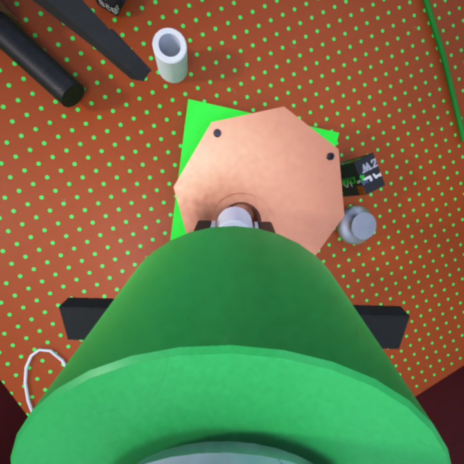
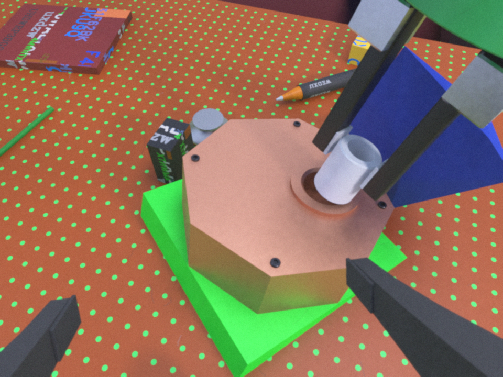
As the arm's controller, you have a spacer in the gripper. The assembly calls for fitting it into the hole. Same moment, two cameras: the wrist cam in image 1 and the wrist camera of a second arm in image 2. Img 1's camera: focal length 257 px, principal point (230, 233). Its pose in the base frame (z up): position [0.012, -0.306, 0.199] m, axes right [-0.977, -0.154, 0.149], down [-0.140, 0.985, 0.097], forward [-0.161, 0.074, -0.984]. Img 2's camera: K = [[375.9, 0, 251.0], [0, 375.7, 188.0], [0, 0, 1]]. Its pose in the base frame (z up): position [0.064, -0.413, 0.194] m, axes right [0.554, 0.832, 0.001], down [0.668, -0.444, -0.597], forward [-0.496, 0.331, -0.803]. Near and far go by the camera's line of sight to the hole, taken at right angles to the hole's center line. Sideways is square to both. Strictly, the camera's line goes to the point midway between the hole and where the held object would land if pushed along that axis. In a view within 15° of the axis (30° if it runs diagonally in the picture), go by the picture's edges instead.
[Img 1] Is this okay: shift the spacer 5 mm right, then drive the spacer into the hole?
Not yet. Swing the spacer's back end 8° right and 6° up in the image, pivoting on its leading end. Then make that move, and guide it straight in.
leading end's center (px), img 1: (234, 223)
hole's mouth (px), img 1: (240, 223)
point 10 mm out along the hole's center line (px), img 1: (242, 226)
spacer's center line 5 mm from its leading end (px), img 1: (234, 225)
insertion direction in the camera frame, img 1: [-0.12, -0.26, 0.96]
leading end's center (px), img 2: (333, 187)
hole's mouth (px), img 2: (326, 185)
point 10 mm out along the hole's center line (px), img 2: (331, 173)
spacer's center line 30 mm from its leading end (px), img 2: (360, 151)
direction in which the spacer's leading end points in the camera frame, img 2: [-0.31, 0.62, 0.72]
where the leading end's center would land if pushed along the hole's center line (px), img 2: (331, 190)
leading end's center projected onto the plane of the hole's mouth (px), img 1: (234, 222)
